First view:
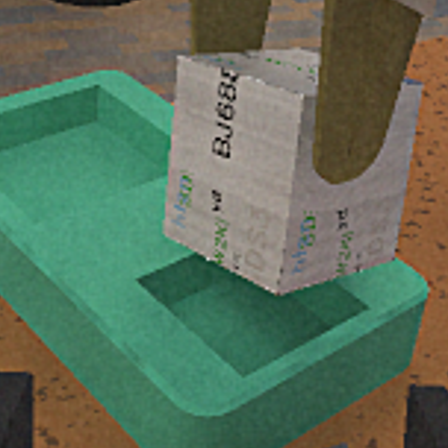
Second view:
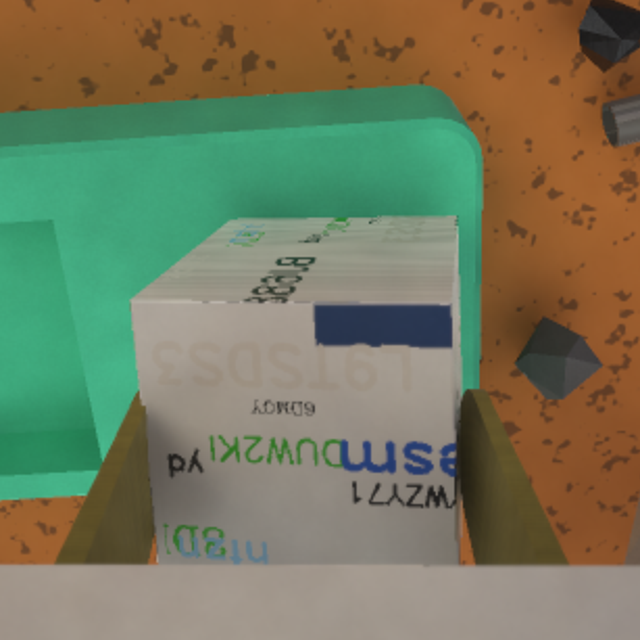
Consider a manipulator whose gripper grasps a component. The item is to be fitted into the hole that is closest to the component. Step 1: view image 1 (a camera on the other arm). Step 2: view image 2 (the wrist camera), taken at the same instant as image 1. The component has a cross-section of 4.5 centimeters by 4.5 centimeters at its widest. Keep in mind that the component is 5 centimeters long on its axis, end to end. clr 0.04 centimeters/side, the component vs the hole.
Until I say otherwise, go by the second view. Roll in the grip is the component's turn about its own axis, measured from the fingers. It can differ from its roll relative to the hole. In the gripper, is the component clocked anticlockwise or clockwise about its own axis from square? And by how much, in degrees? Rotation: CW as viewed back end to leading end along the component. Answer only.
anticlockwise, 4°
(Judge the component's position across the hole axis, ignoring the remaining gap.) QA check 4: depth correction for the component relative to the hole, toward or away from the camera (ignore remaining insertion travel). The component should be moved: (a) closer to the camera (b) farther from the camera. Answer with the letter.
b
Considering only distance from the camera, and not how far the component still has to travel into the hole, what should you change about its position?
Move it farther from the camera
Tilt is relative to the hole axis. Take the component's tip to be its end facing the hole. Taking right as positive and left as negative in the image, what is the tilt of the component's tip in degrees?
10°
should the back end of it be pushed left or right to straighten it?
right
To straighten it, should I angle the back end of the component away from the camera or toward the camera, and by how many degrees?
Away from the camera, 11 degrees
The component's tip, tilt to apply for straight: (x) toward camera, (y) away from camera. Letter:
x
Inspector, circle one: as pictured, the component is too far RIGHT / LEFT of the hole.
Left
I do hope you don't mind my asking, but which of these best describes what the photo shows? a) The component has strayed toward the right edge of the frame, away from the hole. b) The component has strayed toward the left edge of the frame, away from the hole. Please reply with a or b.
b
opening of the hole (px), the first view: (252, 293)
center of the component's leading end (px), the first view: (278, 248)
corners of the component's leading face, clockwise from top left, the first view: (162, 235), (278, 209), (394, 261), (277, 296)
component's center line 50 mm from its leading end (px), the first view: (300, 70)
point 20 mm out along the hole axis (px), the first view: (259, 235)
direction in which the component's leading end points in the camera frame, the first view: [-0.10, 0.95, 0.29]
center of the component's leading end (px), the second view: (347, 326)
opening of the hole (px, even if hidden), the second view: (352, 336)
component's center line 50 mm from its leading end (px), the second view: (294, 452)
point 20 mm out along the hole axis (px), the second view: (358, 391)
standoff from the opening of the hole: 10.9 mm
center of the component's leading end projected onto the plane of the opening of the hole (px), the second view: (344, 299)
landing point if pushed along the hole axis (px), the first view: (273, 278)
